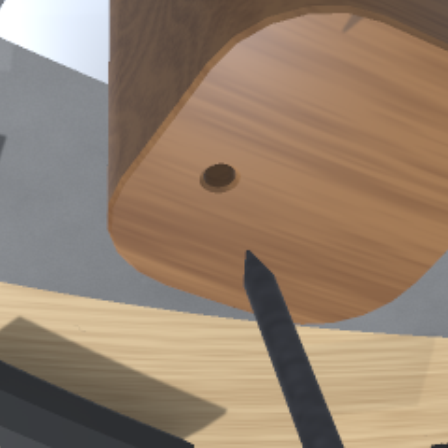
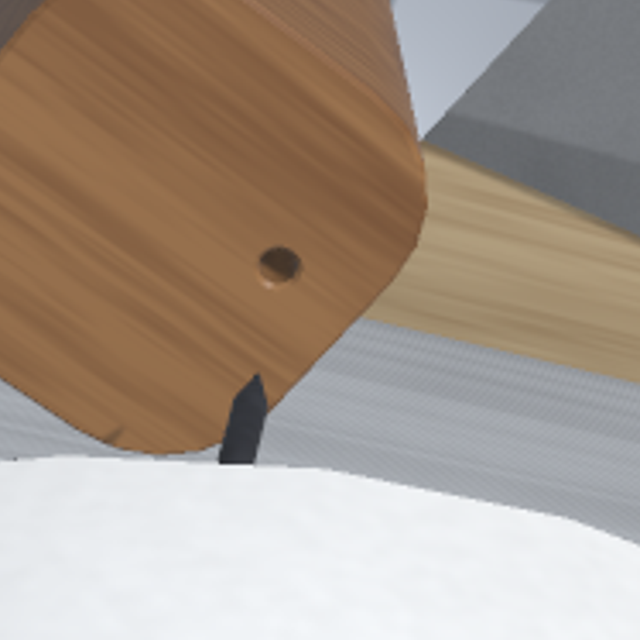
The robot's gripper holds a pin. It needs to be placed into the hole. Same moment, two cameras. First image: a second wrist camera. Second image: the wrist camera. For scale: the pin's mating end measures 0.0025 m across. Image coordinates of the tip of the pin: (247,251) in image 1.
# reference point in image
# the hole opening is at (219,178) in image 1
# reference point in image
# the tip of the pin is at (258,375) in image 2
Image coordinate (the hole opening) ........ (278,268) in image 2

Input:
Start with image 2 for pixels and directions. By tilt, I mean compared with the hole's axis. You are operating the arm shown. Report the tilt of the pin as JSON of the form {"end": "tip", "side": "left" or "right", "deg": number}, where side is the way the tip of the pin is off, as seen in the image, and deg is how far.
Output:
{"end": "tip", "side": "right", "deg": 9}

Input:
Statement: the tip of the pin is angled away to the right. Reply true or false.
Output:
true

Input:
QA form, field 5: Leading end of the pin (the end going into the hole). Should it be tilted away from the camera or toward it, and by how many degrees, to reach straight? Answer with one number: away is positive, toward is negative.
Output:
4°

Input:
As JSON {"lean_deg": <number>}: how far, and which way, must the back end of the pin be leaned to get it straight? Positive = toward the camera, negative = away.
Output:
{"lean_deg": 4}

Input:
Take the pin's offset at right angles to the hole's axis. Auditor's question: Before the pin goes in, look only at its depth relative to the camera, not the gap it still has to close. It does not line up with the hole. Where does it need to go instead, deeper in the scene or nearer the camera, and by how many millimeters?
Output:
Nearer the camera, 2.3 mm

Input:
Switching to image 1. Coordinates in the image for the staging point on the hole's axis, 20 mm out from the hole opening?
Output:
(239,350)

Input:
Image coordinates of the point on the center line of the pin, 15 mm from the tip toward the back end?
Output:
(298,383)

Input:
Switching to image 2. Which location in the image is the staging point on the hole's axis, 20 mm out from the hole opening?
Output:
(283,407)

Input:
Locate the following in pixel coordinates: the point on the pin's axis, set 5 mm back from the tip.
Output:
(247,416)

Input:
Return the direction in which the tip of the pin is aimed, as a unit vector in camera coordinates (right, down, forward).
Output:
[0.13, -0.58, 0.81]

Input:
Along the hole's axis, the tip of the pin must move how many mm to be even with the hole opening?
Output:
11.8 mm

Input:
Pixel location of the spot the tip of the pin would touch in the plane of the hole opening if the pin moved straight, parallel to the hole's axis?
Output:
(256,296)

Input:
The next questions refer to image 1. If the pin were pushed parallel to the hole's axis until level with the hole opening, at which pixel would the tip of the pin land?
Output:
(234,156)
